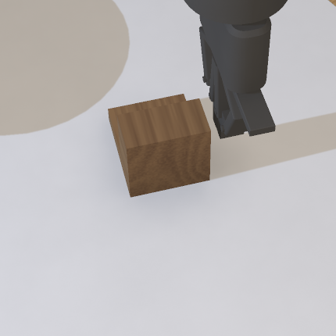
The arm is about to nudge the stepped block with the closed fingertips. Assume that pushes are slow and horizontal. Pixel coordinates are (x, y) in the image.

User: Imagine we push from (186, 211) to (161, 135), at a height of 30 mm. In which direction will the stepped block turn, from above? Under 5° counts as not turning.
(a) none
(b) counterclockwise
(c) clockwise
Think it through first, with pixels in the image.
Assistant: In the image, it goes mostly up.
The center of mass is at (161, 143). Projected to the push's height, it's at (161, 136).
The push's line passes through the center of mass.
Pushing up, through the center of mass, slides it with almost no turn.
Answer: a
